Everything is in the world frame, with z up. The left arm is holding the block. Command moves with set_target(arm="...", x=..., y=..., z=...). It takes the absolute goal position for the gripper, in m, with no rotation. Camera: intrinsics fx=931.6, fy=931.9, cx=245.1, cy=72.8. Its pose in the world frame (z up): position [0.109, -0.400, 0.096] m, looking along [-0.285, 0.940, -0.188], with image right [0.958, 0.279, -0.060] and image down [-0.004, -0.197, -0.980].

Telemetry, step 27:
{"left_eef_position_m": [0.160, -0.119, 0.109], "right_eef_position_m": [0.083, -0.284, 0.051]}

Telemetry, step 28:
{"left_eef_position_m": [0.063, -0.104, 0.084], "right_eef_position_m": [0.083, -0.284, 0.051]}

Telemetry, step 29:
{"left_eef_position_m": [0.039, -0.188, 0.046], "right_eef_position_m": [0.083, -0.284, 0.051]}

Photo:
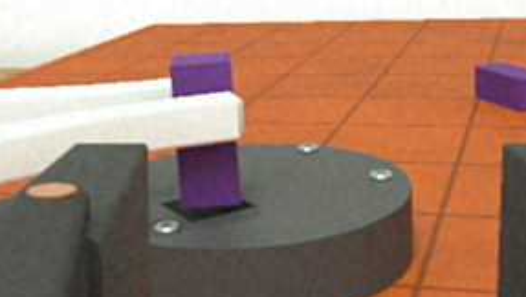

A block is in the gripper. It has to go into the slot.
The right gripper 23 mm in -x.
set_target(arm="right", x=0.060, y=-0.284, z=0.051)
